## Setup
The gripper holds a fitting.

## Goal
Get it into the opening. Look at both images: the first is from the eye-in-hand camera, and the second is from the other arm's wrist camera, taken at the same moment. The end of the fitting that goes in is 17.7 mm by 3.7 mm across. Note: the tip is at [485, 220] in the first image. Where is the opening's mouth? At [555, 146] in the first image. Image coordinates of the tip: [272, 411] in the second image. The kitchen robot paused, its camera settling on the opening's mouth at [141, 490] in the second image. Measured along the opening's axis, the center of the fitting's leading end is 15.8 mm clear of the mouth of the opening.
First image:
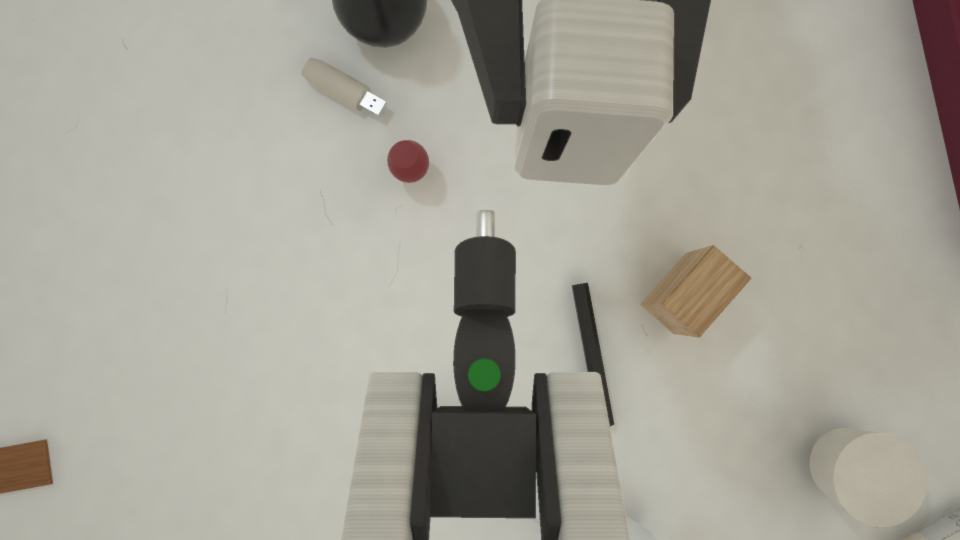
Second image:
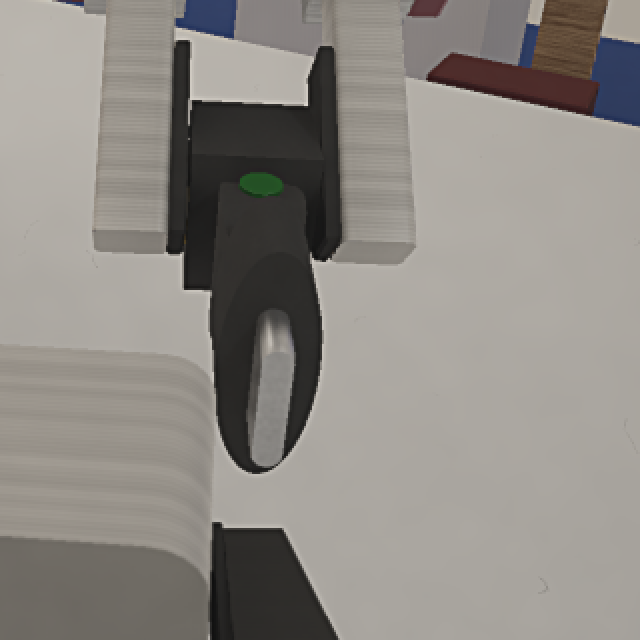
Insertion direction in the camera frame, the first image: [0.06, -0.98, 0.17]
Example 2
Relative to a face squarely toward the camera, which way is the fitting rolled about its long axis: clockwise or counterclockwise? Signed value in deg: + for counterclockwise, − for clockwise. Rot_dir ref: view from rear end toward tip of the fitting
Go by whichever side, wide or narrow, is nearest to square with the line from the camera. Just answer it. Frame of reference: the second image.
11
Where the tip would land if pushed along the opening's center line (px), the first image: [490, 147]
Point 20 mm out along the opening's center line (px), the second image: [156, 355]
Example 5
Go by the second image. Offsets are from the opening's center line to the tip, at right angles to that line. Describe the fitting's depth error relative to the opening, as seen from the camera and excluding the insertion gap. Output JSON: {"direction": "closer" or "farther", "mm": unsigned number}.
{"direction": "farther", "mm": 3.5}
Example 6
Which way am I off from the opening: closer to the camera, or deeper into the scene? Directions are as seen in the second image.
Deeper into the scene.
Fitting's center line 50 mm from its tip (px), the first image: [483, 472]
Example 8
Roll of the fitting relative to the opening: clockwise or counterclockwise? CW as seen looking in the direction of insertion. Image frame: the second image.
Counterclockwise
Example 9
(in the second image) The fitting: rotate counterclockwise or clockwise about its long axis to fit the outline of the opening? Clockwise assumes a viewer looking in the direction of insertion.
Clockwise
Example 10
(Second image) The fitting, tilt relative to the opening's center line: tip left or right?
Right
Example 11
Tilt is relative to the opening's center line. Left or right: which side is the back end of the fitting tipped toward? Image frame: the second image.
Left
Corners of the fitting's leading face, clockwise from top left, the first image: [476, 209], [494, 210], [493, 229], [477, 228]
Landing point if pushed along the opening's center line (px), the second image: [276, 525]
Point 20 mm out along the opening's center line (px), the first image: [551, 240]
